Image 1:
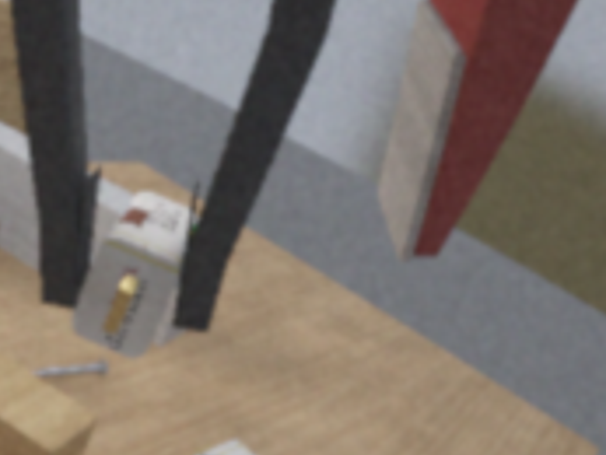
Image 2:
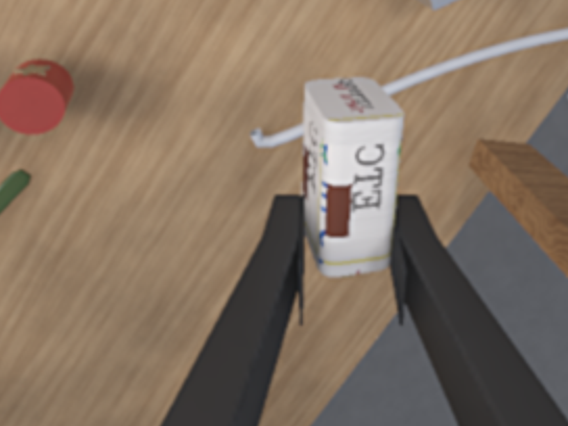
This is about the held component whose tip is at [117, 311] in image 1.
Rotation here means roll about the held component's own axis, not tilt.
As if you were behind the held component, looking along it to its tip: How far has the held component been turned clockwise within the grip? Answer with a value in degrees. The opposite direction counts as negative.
-14
